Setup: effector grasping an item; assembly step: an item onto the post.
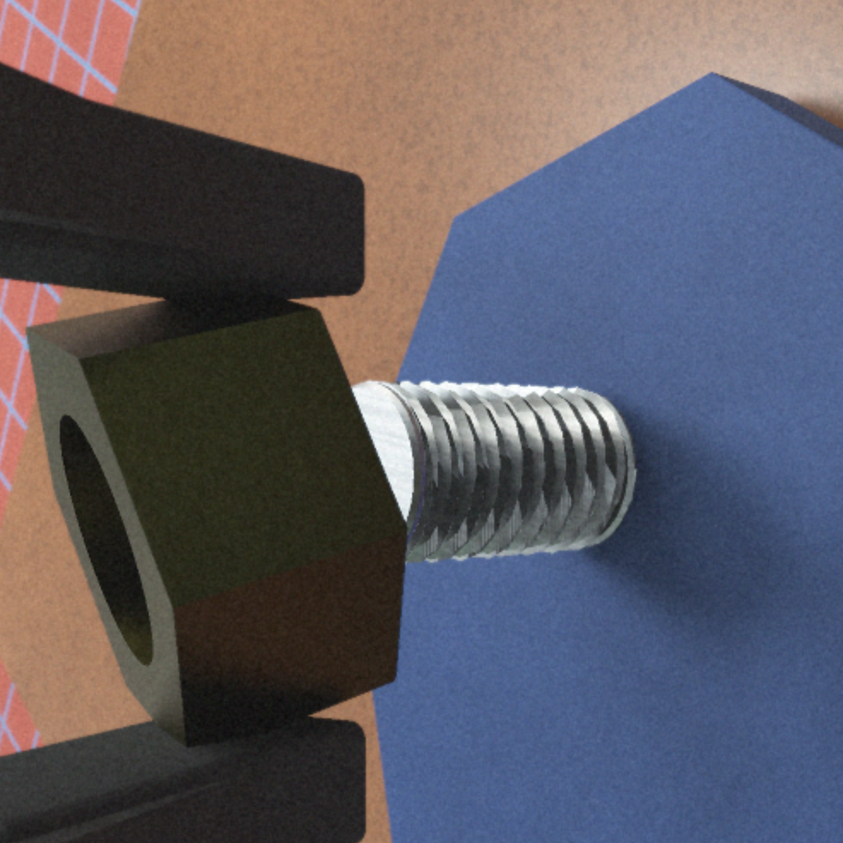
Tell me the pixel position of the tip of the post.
[361, 473]
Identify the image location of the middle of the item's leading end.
[318, 478]
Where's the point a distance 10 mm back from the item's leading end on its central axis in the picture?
[197, 514]
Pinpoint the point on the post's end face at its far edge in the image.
[314, 475]
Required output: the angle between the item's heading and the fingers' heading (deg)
33
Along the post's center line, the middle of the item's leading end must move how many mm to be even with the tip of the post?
16 mm
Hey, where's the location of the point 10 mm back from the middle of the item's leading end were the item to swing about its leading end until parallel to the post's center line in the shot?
[204, 481]
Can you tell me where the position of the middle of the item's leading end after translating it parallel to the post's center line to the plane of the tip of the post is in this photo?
[471, 474]
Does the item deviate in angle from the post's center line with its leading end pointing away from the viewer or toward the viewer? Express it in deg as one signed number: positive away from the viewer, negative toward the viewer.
-14
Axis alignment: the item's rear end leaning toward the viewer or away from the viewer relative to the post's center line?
Away
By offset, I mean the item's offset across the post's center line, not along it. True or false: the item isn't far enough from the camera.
True
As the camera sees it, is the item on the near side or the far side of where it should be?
the near side
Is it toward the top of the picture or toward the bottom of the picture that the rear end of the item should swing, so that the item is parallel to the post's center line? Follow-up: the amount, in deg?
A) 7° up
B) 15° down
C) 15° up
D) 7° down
C
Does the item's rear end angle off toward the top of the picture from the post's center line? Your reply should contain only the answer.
No
